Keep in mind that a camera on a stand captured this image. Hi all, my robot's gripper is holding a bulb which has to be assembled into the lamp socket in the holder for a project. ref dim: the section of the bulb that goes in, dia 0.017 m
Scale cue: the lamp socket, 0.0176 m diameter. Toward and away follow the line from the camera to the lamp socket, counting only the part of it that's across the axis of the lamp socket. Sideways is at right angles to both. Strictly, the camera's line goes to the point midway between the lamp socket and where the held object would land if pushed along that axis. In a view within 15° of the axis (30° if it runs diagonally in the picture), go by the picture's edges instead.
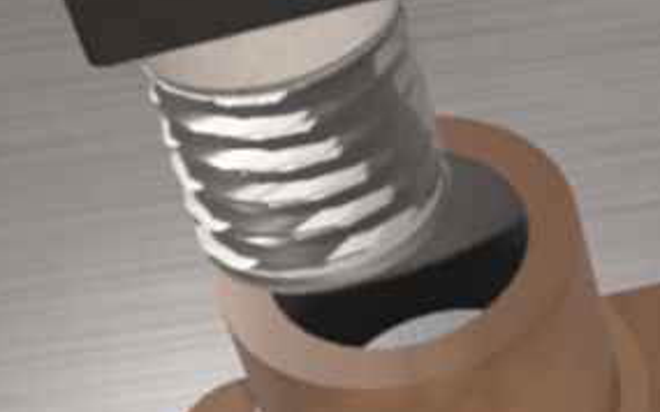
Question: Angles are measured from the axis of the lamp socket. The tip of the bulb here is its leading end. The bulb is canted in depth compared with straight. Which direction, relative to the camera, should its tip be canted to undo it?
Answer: Away from the camera
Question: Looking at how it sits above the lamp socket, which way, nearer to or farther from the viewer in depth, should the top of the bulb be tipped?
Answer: Toward the viewer
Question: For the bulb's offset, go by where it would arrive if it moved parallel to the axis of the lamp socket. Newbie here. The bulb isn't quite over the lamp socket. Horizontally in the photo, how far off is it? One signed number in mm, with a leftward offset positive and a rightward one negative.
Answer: +4 mm
